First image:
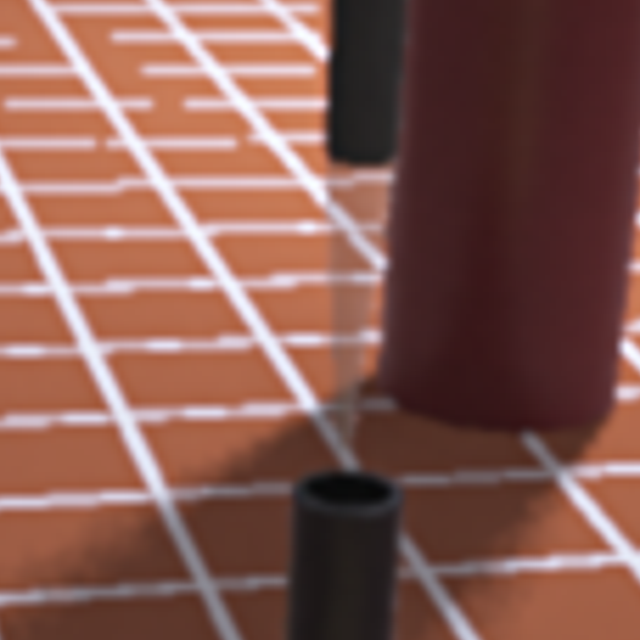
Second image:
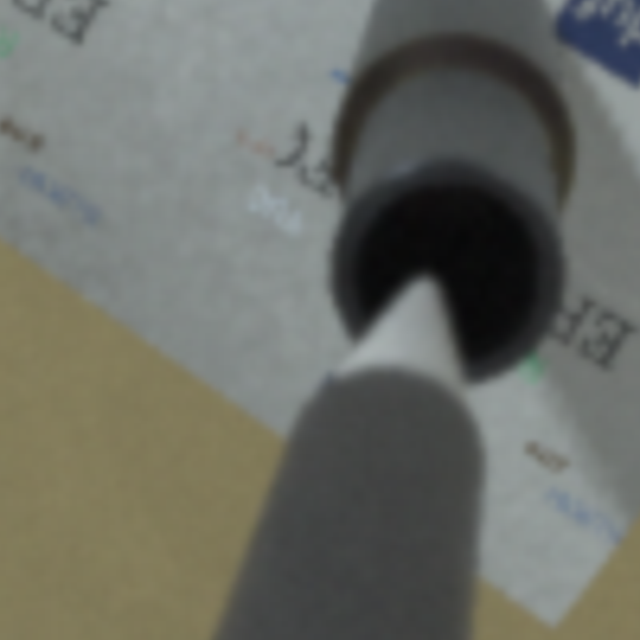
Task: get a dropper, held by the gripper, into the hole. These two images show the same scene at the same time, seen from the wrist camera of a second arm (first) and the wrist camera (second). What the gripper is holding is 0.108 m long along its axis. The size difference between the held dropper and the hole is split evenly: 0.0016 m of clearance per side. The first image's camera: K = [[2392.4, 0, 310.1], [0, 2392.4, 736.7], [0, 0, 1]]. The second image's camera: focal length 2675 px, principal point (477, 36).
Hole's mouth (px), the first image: (348, 489)
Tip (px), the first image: (343, 450)
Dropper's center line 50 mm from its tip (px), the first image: (366, 43)
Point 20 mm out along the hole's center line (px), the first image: (358, 338)
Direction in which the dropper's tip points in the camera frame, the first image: [-0.05, 0.89, 0.46]
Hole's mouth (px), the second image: (447, 275)
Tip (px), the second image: (423, 293)
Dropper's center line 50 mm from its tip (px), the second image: (367, 546)
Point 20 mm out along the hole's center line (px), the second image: (443, 356)
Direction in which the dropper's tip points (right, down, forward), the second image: [0.03, -0.11, 0.99]
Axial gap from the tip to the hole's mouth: 4.9 mm
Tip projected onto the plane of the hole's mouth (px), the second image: (425, 275)
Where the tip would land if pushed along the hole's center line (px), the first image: (340, 486)
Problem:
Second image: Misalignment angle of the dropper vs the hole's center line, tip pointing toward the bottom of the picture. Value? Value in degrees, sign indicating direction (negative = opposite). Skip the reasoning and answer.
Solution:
1
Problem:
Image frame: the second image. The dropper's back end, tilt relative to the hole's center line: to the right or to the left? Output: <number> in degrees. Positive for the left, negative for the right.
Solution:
1
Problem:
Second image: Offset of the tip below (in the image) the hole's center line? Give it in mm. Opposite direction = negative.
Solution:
0.0
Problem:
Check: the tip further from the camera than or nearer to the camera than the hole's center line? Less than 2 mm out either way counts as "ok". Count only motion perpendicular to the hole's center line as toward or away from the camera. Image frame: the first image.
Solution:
ok
